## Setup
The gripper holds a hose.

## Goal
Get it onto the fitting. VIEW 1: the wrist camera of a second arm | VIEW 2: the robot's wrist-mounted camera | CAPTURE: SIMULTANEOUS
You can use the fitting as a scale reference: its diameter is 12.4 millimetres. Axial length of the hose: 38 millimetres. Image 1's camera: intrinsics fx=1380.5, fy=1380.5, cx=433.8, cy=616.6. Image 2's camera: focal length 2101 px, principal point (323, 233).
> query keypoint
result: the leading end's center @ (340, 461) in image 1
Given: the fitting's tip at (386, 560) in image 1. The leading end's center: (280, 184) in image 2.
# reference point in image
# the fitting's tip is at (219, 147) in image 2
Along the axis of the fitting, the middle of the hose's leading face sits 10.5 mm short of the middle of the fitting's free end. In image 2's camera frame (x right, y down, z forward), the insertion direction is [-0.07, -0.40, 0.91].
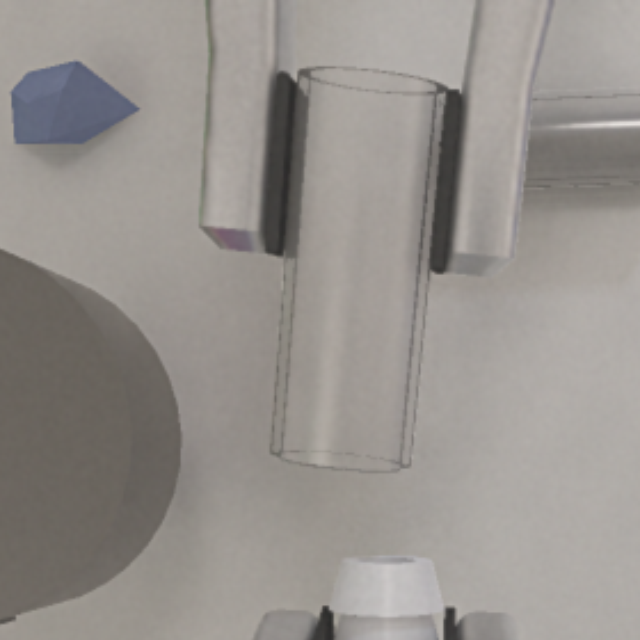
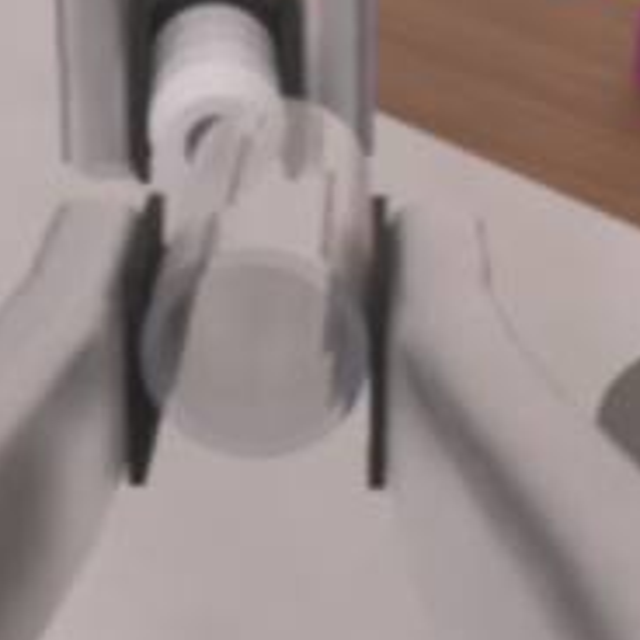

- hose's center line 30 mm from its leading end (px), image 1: (366, 164)
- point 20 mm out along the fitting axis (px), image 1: (387, 370)
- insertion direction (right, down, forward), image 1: [-0.01, 0.99, 0.14]
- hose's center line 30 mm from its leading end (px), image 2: (261, 312)
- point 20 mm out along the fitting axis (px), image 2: (225, 238)
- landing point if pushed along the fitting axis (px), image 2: (274, 139)
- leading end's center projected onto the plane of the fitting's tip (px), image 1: (340, 560)

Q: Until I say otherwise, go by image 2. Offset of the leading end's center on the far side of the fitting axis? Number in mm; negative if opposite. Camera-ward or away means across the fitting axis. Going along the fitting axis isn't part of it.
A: -0.2

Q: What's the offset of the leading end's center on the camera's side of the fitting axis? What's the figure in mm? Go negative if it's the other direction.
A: 0.2

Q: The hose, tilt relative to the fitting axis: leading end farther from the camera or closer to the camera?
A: farther

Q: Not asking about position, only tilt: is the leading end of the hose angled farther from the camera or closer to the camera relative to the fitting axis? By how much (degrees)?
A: farther, 5°

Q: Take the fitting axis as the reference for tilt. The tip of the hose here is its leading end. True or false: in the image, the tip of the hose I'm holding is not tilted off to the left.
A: True

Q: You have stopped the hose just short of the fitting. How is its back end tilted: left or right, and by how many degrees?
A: Left, 5°
